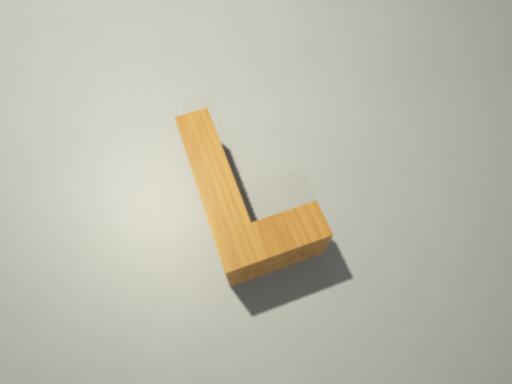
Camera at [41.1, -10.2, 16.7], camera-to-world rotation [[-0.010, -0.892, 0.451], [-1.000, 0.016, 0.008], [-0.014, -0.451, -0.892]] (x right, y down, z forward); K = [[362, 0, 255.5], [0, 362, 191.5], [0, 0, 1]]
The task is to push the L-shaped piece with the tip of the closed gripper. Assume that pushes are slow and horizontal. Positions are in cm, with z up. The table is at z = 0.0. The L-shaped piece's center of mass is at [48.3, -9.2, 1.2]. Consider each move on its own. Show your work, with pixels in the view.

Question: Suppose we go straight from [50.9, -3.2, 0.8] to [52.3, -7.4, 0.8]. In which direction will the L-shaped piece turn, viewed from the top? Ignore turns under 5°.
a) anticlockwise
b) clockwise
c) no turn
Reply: Center of mass: [236, 204]
Path: [122, 165] to [204, 140]
Looking along the push, its line passes 4.3 cm left of the center of mass.
Pushing on the left turns it clockwise.
Answer: b

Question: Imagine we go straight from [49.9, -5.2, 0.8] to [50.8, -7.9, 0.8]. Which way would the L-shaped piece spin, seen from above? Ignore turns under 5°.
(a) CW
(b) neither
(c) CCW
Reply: Center of mass: [236, 204]
Path: [159, 181] to [213, 164]
Looking along the push, its line passes 2.8 cm left of the center of mass.
Pushing on the left turns it clockwise.
Answer: a
